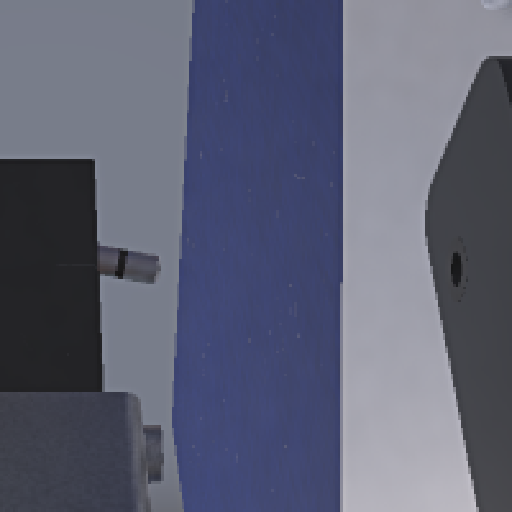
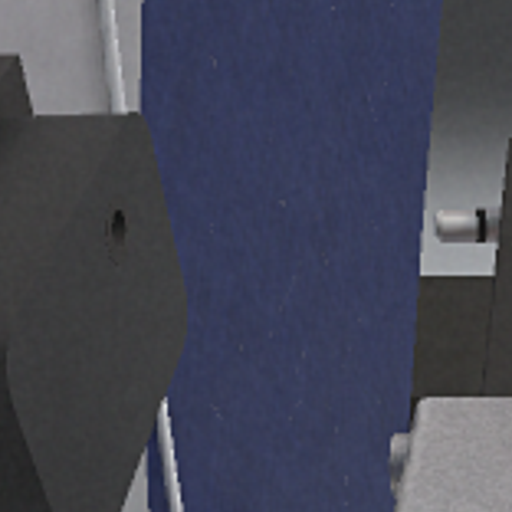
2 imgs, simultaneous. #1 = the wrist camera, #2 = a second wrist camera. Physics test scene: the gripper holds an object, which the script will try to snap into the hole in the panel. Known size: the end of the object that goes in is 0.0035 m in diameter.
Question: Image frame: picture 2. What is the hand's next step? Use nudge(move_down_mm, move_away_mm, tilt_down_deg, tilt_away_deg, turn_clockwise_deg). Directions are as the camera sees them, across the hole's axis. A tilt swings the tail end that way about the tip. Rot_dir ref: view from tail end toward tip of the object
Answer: nudge(-0.1, 0.1, 0, -11, 0)
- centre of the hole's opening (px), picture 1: (456, 269)
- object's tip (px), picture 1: (159, 271)
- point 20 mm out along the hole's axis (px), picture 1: (288, 269)
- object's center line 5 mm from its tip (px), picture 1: (118, 263)
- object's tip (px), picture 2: (435, 226)
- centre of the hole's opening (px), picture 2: (118, 228)
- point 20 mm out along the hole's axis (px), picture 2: (294, 226)
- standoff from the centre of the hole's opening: 35.2 mm
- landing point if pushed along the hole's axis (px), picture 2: (118, 229)
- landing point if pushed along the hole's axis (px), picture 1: (457, 270)
